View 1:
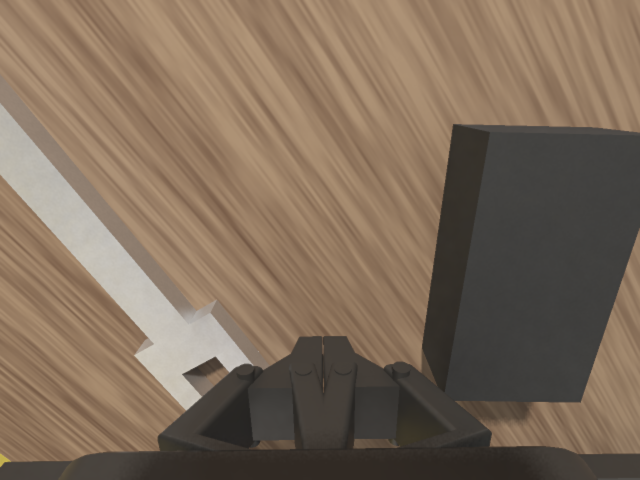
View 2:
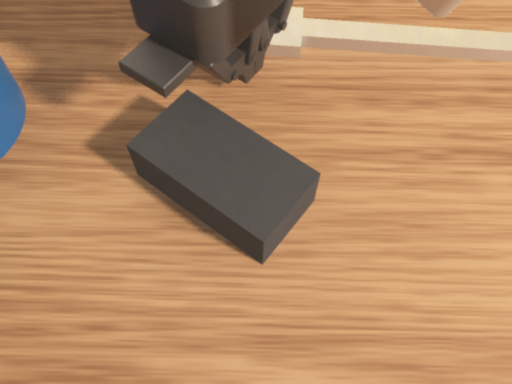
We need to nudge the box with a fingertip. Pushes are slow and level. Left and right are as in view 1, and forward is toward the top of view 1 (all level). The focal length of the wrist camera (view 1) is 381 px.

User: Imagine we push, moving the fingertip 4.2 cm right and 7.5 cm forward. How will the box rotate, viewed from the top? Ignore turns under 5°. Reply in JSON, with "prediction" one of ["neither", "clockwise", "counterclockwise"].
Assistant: {"prediction": "clockwise"}

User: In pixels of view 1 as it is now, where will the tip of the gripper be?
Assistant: (495, 106)

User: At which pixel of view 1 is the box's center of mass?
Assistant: (517, 265)

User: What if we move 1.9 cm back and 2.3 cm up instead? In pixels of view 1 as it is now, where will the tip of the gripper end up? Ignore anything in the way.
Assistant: (323, 469)
